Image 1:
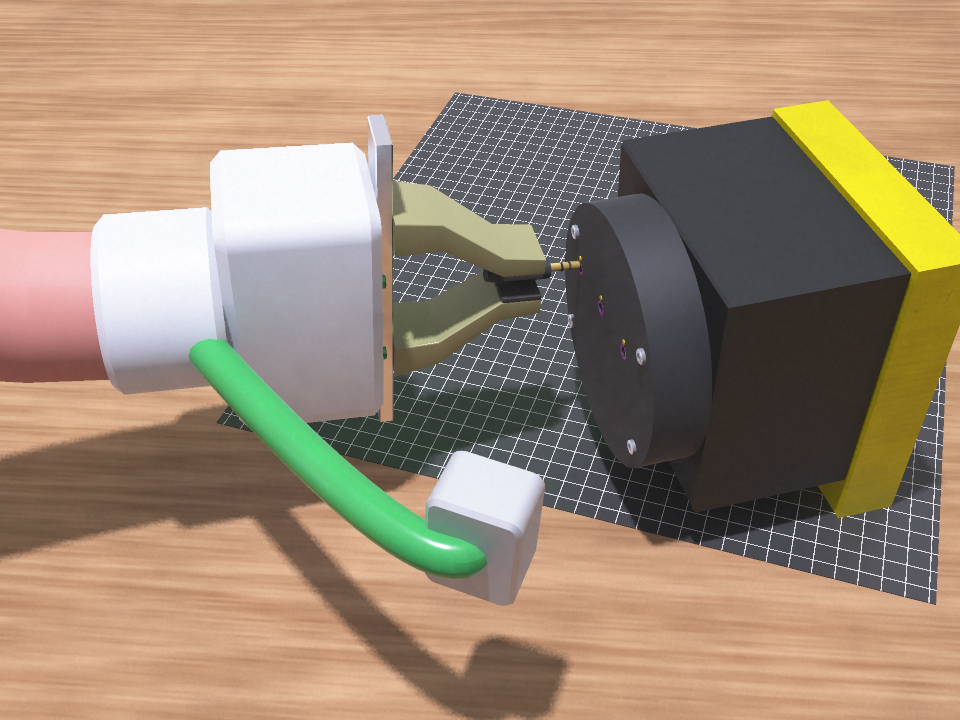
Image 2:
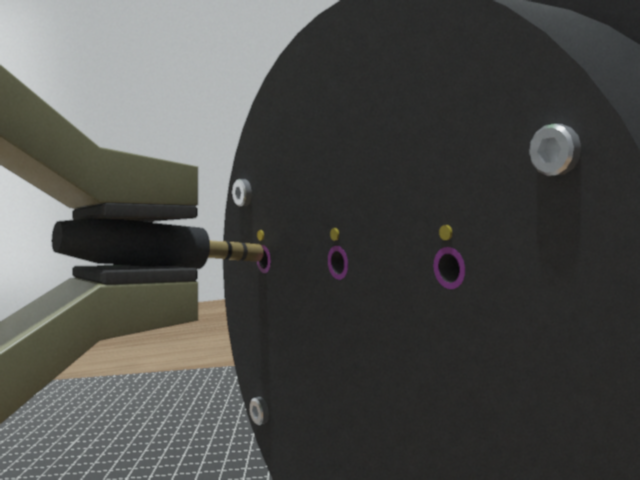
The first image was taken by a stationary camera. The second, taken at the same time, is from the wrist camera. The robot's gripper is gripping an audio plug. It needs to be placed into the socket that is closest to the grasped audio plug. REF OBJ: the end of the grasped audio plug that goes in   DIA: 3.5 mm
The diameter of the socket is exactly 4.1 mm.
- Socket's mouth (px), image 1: [580, 267]
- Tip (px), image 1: [579, 264]
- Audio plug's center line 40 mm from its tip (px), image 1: [485, 275]
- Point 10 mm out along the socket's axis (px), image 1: [556, 272]
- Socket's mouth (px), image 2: [263, 259]
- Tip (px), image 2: [260, 253]
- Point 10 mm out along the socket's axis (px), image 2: [218, 264]
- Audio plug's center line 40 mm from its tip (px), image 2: [57, 236]
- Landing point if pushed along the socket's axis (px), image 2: [261, 253]
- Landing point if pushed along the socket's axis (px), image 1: [580, 264]
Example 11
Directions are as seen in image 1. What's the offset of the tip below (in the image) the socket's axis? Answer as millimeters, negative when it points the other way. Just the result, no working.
-1.3
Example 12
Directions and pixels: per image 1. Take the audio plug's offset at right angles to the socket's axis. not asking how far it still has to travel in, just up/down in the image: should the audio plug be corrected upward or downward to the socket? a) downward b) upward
a
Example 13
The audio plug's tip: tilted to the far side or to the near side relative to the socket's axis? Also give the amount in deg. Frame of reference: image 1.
Far side, 10.6 deg
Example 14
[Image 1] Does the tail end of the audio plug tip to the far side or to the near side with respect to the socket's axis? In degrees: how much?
Near side, 10.6 deg
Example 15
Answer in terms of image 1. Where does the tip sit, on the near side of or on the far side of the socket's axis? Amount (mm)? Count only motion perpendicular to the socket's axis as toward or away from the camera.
Near side, 0.4 mm
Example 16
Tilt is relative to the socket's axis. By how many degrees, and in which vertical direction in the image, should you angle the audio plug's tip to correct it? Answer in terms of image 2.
9.1° up
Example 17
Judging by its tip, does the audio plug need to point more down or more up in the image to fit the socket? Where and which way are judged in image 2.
up
